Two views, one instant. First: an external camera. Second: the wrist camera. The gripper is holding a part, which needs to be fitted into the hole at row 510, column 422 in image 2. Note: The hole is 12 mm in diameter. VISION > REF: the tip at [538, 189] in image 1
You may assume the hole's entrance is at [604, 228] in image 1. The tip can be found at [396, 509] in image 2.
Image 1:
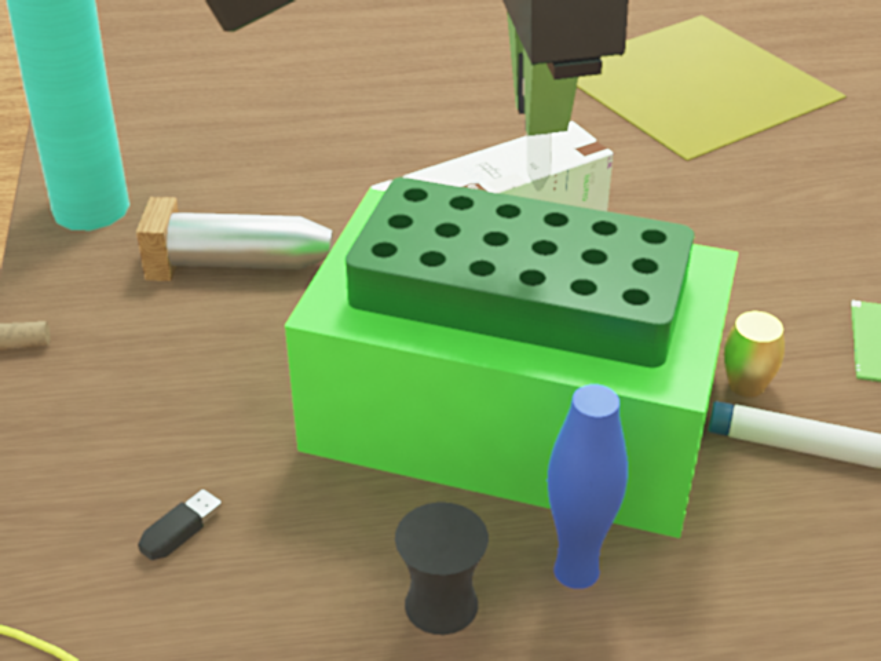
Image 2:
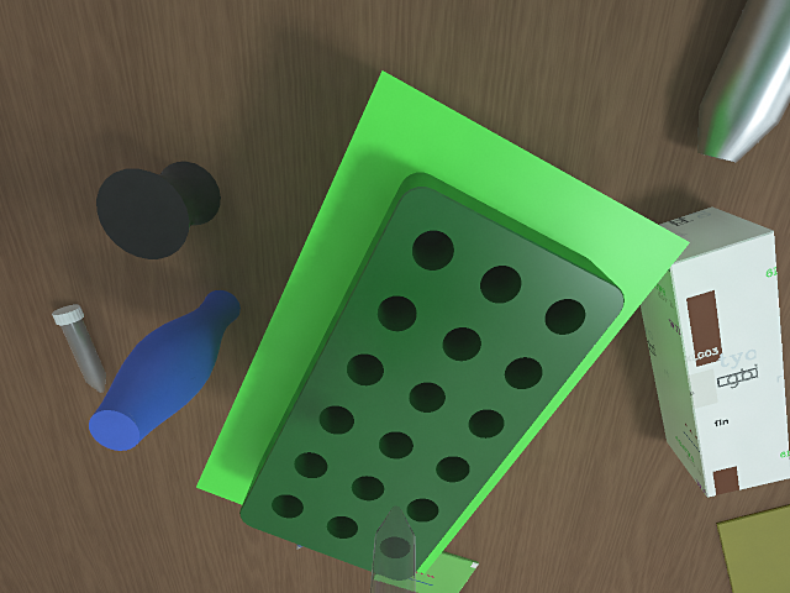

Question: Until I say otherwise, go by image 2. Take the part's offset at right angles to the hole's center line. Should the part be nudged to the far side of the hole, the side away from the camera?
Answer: Yes
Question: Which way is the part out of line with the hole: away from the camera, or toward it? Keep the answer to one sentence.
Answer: It is out of line toward the camera.
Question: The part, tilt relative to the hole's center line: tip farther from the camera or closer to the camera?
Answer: farther
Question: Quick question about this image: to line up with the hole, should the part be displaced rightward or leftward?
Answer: It should be displaced rightward.
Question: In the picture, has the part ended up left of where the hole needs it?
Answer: Yes
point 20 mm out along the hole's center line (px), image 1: [608, 191]
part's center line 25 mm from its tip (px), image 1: [539, 139]
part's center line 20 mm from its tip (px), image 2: [393, 574]
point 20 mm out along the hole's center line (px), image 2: [423, 559]
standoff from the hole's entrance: 30.7 mm
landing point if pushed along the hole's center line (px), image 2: [398, 436]
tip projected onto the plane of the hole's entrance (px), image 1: [535, 247]
